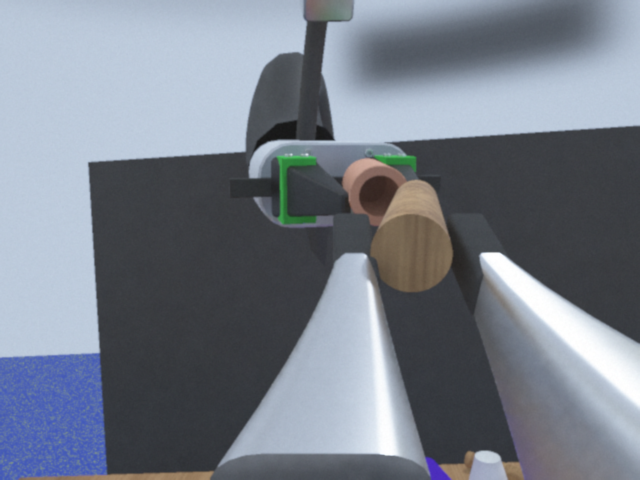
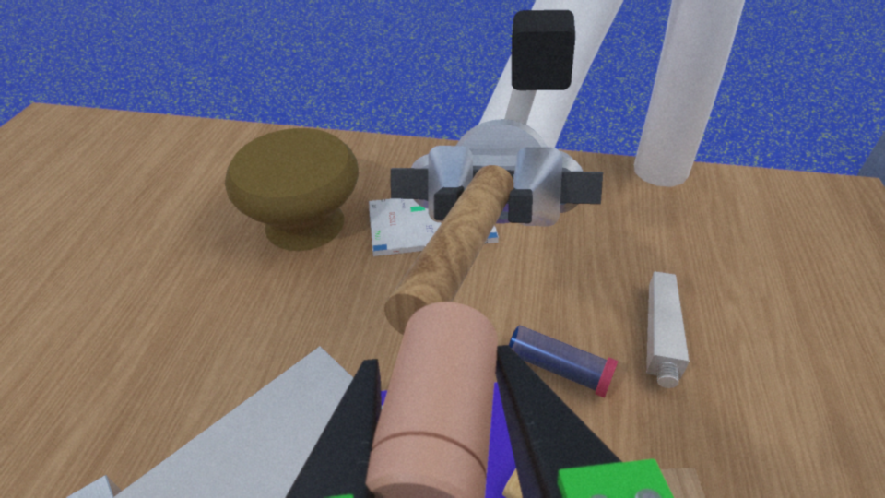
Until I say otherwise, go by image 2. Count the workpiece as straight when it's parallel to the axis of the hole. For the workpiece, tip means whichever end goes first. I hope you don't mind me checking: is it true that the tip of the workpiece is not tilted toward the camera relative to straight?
Yes
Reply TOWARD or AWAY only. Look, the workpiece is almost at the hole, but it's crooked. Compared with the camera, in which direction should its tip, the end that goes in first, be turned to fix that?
TOWARD
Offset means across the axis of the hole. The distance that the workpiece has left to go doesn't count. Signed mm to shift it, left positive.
-11.8 mm
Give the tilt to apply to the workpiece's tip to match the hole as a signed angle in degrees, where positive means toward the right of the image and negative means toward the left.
+12°
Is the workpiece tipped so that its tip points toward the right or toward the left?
Its tip points toward the left.
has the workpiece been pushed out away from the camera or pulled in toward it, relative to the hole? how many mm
pushed out away from the camera, 3.6 mm
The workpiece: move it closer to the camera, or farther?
Closer
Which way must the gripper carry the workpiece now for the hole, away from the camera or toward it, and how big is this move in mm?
Toward the camera, 3.6 mm.
